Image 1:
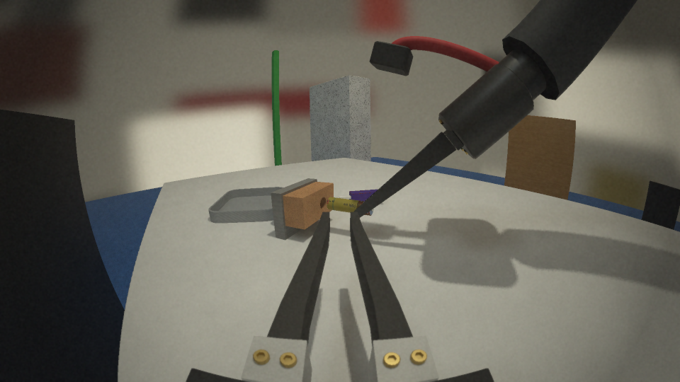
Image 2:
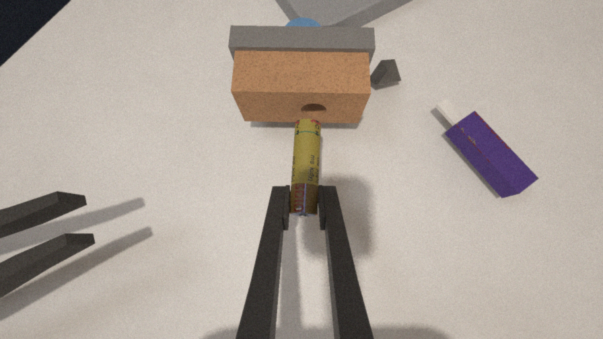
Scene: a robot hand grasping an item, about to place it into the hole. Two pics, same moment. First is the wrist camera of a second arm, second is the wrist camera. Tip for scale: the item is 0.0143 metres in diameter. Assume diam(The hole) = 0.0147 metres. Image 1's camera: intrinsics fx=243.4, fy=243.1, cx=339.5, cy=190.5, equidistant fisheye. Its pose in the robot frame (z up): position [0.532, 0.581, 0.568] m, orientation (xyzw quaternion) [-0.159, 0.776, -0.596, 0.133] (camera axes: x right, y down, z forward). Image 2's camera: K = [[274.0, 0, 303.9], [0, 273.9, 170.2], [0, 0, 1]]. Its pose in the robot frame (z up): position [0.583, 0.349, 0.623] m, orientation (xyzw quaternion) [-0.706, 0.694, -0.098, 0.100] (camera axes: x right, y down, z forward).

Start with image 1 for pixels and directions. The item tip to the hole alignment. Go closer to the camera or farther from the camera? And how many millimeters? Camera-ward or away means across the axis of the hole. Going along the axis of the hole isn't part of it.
3.6 mm farther
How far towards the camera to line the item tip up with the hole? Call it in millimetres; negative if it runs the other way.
-3.6
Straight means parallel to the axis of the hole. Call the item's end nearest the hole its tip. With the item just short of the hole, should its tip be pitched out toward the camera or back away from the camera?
Out toward the camera
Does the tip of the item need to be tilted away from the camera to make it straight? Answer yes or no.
no
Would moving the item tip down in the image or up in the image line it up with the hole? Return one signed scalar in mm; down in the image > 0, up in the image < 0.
+1.1
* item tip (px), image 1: [329, 203]
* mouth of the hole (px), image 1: [323, 203]
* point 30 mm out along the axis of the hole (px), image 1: [347, 206]
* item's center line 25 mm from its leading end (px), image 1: [349, 206]
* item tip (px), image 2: [308, 123]
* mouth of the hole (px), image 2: [313, 110]
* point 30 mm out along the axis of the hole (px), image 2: [313, 160]
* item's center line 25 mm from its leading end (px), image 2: [305, 167]
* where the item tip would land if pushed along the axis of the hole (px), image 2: [308, 108]
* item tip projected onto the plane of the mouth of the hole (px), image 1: [321, 202]
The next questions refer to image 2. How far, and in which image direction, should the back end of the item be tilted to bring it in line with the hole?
2° to the right
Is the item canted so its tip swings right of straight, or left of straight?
Right
